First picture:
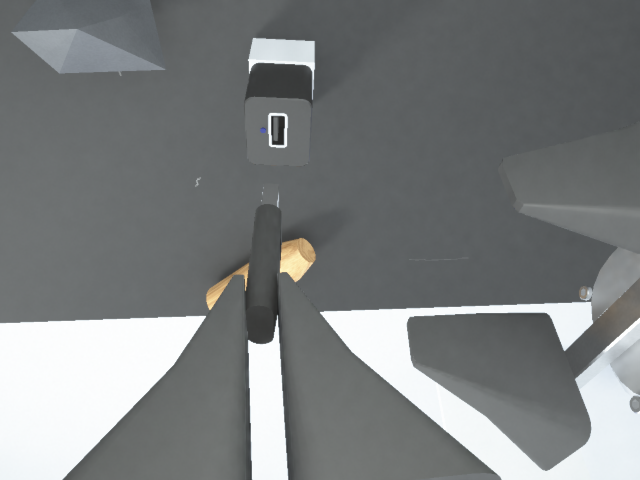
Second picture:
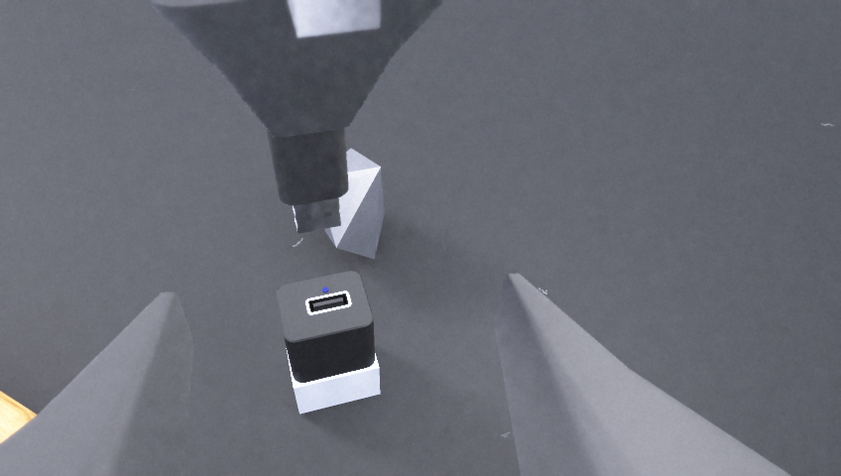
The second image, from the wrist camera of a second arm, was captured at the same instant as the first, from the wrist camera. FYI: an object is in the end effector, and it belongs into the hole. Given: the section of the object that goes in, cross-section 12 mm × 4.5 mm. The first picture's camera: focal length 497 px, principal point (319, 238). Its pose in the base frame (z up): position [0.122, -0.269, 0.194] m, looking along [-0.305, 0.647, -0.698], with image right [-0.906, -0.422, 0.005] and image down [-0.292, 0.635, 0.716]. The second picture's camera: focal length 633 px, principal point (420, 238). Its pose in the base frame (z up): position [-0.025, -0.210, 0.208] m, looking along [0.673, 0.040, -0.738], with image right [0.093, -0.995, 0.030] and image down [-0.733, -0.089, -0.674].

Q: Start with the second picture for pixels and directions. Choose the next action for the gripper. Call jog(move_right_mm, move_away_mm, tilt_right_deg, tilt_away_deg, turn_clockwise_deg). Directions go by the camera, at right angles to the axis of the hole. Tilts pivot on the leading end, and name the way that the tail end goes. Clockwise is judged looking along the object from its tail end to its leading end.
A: jog(0.0, 0.0, 0, 0, 0)
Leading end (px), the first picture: (271, 198)
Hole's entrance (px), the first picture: (277, 130)
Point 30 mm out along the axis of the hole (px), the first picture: (272, 185)
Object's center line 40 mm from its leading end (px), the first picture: (261, 306)
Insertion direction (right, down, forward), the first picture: [0.00, -0.72, 0.70]
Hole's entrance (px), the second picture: (328, 302)
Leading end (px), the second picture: (318, 224)
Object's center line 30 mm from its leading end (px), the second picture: (307, 138)
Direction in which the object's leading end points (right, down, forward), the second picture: [-0.03, 0.67, 0.74]
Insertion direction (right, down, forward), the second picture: [-0.03, 0.67, 0.74]
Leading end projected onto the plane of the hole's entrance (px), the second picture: (328, 302)
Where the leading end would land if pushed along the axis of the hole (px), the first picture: (278, 130)
